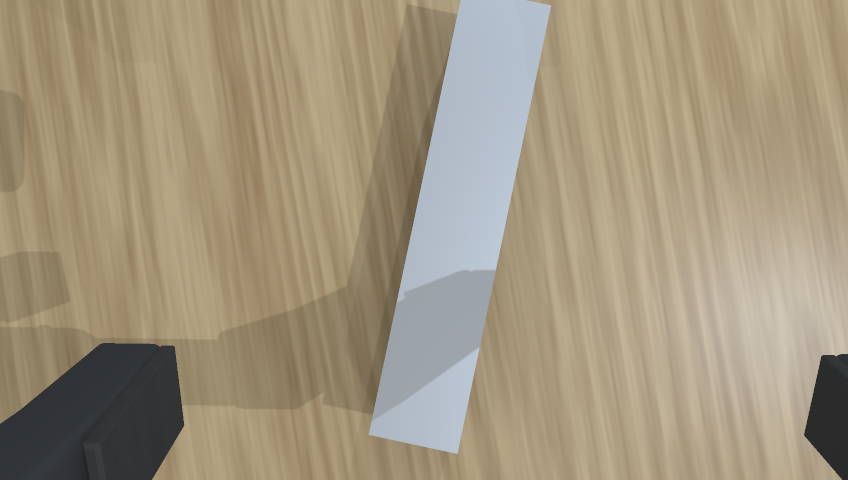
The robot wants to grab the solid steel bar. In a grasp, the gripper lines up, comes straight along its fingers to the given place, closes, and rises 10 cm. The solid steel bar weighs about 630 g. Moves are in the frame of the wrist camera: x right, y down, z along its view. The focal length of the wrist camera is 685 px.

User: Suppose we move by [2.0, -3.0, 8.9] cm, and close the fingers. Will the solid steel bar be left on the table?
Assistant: No
